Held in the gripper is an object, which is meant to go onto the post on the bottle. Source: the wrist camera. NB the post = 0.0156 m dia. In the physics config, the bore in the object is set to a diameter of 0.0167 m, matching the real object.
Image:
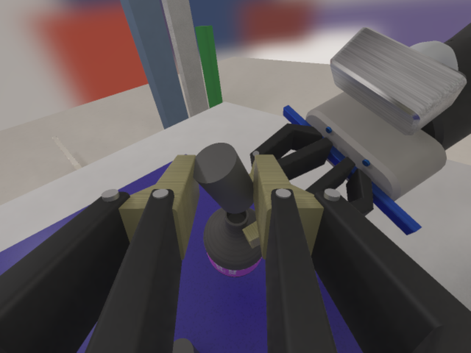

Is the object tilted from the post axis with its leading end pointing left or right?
Right
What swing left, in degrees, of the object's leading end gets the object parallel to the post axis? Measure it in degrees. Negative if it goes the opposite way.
+21
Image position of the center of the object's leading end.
x=237, y=195
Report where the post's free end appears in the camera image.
x=236, y=214
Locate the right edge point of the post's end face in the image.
x=248, y=214
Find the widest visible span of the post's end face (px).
24 px
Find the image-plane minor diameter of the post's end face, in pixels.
23 px
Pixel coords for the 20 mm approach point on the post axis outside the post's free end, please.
x=237, y=199
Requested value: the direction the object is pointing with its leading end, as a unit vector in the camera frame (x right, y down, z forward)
[0.35, 0.54, 0.77]
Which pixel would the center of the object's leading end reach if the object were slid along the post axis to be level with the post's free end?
x=236, y=214
